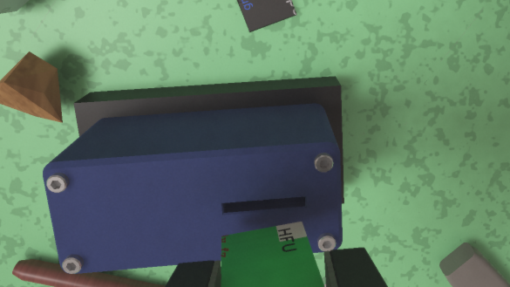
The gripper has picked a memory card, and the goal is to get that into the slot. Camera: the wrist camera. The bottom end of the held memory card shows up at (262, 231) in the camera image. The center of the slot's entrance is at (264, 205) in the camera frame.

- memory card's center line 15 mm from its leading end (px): (269, 269)
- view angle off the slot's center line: 37°
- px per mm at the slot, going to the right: 3.3
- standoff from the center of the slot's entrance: 4 mm
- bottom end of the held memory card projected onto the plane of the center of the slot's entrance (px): (263, 220)

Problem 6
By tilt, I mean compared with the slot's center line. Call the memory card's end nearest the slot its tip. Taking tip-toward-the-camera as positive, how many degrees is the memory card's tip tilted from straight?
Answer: -5 degrees

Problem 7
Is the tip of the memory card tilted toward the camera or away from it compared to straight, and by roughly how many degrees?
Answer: Away from the camera, 5°

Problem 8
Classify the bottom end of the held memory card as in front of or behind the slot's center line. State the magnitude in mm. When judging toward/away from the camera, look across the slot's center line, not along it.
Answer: 5 mm behind

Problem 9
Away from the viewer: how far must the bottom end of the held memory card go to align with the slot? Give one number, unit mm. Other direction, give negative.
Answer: -5

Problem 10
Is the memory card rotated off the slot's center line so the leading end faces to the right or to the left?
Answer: left

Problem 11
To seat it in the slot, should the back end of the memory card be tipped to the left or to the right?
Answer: left
